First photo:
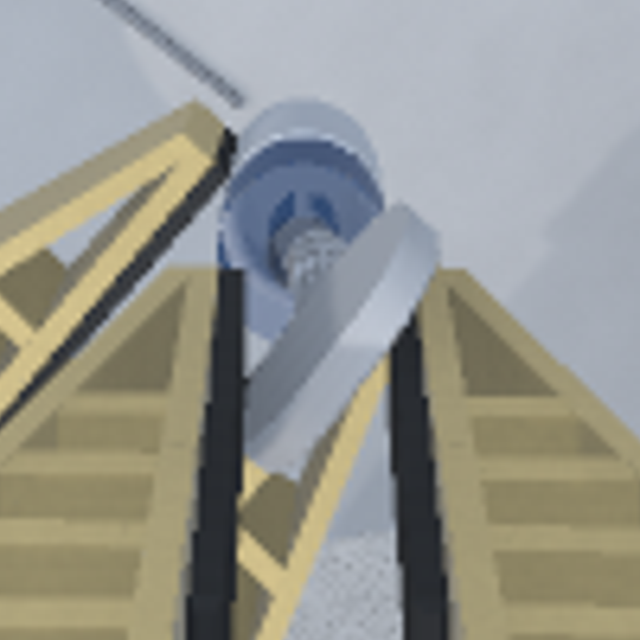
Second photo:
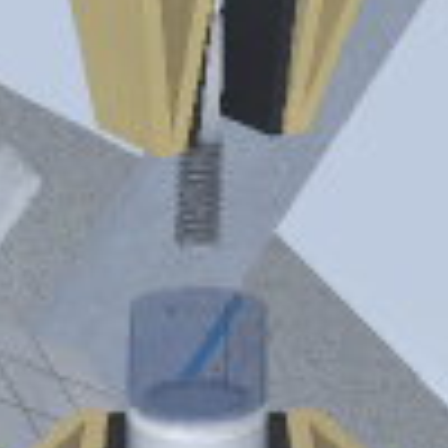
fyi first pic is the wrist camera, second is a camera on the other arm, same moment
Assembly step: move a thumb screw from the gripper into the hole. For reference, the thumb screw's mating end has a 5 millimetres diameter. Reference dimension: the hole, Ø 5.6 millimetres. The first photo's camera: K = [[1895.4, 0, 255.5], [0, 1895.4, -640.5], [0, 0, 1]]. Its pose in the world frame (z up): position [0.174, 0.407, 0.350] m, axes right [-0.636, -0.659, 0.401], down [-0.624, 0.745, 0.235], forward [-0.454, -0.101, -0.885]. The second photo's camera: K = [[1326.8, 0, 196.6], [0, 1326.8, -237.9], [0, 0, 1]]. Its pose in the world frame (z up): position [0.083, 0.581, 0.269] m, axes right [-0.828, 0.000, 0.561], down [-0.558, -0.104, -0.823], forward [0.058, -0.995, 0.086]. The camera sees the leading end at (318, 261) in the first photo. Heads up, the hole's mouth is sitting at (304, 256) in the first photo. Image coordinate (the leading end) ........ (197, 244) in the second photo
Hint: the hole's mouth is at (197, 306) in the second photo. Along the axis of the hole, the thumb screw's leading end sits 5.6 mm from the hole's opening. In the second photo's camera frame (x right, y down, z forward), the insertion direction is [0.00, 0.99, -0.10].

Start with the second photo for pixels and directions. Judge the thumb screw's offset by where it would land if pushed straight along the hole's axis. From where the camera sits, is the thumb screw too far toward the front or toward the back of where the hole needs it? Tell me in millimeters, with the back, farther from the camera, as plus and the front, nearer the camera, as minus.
+2 mm

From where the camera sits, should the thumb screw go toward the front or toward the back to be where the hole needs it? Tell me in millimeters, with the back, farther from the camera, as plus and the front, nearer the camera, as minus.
-2 mm

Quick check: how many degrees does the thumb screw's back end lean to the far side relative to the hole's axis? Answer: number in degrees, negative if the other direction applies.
+3

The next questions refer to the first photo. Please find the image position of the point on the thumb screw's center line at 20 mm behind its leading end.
(341, 350)

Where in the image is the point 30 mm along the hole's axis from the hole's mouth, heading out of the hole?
(305, 405)

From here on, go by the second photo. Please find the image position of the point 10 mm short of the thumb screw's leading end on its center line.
(200, 144)

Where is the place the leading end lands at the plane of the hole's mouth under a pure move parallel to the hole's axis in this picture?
(197, 301)

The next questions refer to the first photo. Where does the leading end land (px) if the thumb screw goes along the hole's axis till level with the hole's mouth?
(317, 239)

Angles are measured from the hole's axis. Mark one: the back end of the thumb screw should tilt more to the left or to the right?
left

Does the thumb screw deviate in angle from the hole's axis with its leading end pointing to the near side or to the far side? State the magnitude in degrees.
Far side, 1°
